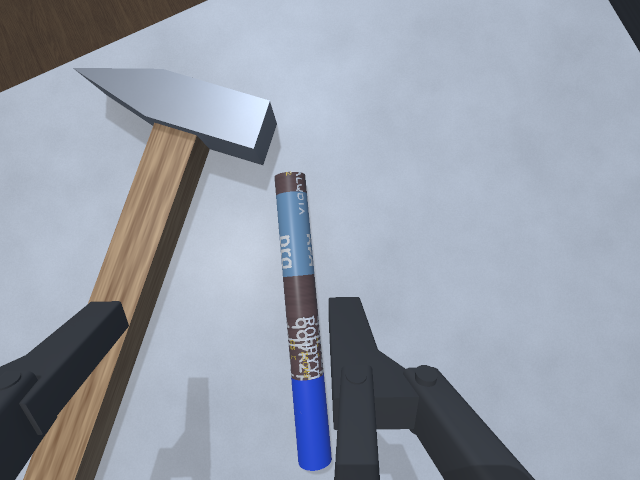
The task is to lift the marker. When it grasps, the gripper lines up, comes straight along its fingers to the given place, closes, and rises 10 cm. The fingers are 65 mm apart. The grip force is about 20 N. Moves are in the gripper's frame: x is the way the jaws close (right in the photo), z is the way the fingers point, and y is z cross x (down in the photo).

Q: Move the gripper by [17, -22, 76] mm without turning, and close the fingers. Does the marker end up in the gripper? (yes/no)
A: yes

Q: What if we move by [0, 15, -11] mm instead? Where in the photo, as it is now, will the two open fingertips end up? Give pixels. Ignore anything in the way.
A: [118, 377] and [330, 373]

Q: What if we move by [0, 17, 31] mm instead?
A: [175, 300] and [326, 297]
